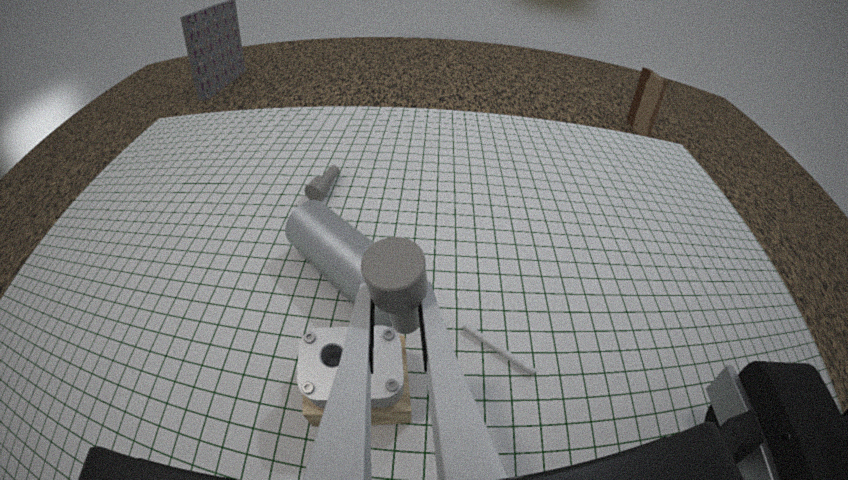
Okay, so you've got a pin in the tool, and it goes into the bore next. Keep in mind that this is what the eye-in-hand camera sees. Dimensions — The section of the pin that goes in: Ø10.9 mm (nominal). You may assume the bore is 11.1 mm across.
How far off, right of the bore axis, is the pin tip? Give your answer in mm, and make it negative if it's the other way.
33.5

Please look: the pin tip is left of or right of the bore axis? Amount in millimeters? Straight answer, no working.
33.5 mm right

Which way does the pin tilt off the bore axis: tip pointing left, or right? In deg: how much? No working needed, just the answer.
6° right

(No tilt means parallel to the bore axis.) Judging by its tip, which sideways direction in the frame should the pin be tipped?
Left

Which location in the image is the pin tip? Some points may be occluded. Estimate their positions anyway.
(406,322)

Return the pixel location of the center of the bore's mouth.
(332,355)

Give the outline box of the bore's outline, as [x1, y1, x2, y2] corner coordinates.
[320, 344, 343, 366]

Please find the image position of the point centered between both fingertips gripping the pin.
(395,288)

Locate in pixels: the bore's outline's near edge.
(334,366)

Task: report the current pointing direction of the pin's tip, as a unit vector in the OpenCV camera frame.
[0.05, 0.60, 0.79]

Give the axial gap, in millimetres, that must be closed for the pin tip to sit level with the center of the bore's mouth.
33.8 mm

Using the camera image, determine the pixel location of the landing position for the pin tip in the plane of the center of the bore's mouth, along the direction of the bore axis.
(405,352)

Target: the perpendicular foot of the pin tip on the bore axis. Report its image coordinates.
(316,325)
